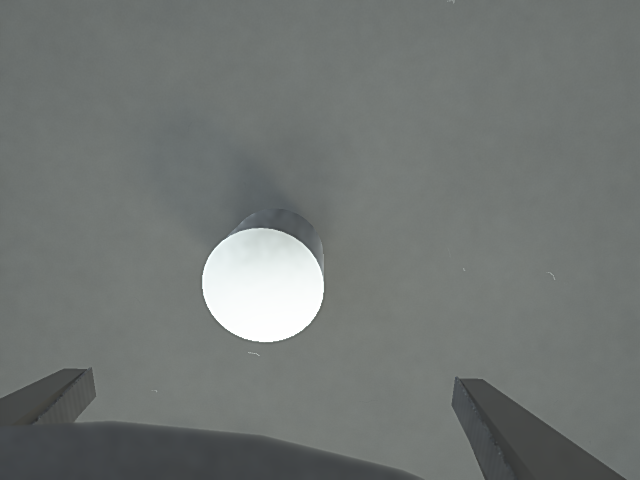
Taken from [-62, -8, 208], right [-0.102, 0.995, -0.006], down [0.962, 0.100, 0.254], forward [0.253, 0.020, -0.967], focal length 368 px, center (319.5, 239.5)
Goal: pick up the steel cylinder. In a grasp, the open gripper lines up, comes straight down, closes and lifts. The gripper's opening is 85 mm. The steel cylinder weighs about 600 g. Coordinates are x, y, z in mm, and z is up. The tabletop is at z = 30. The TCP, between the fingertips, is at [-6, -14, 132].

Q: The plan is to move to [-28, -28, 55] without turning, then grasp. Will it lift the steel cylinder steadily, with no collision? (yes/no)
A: no
